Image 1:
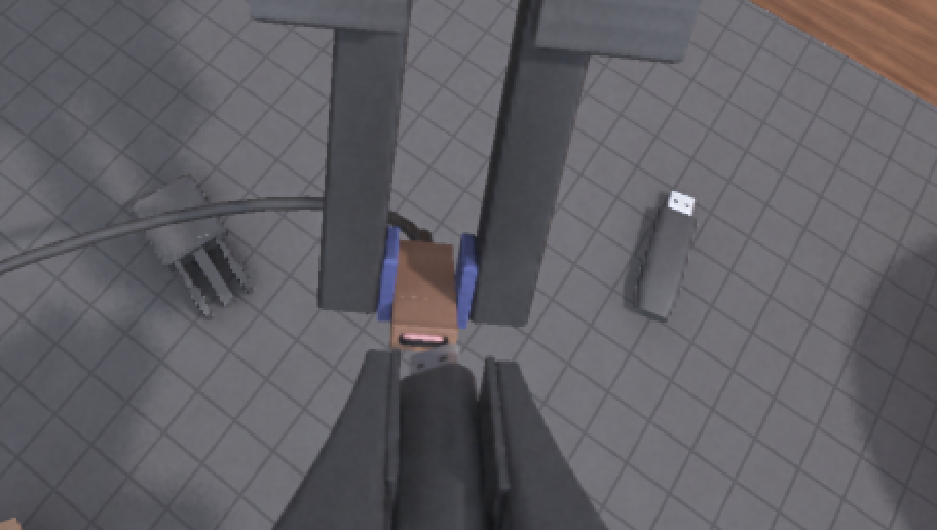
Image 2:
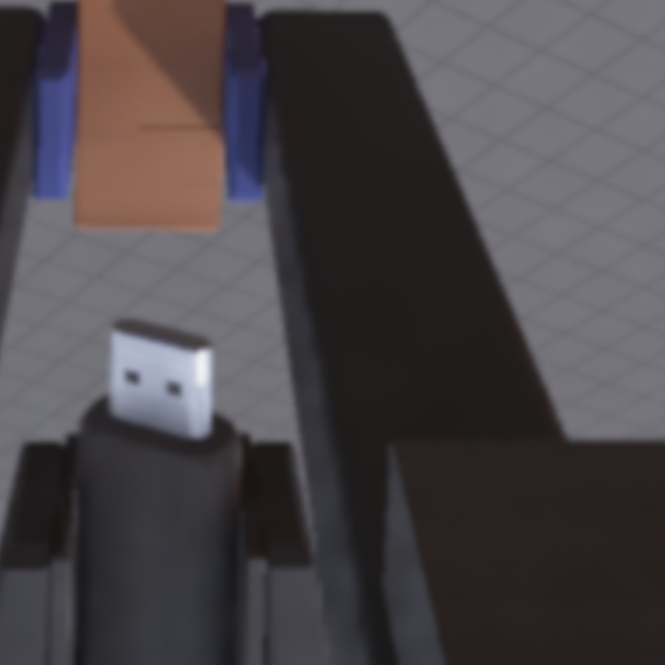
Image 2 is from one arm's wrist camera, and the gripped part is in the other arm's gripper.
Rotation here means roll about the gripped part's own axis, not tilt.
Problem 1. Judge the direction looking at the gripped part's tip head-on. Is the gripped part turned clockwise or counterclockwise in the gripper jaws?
clockwise
